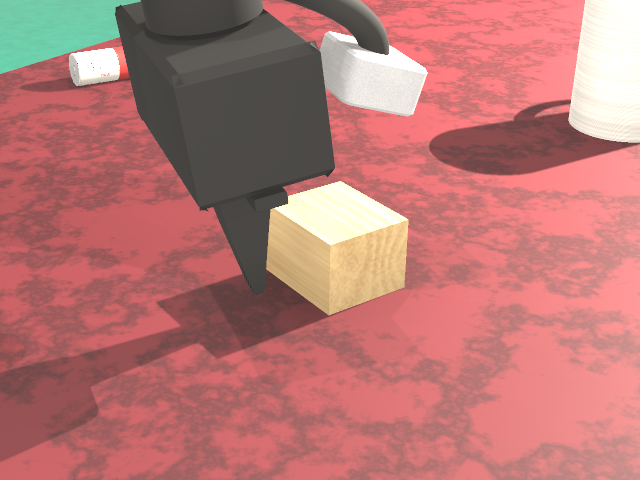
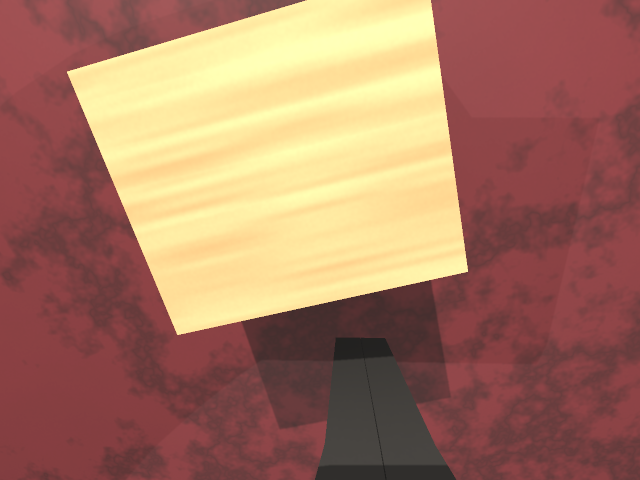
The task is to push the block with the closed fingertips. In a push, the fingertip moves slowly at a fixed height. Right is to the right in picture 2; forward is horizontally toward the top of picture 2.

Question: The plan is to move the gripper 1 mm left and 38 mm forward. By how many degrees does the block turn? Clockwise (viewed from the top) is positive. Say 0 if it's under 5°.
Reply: -10

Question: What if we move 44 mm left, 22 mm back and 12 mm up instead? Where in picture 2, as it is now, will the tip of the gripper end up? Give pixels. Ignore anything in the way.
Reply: [198, 437]

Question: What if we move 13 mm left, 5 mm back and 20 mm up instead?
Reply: [309, 410]

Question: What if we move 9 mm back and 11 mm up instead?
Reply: [362, 395]
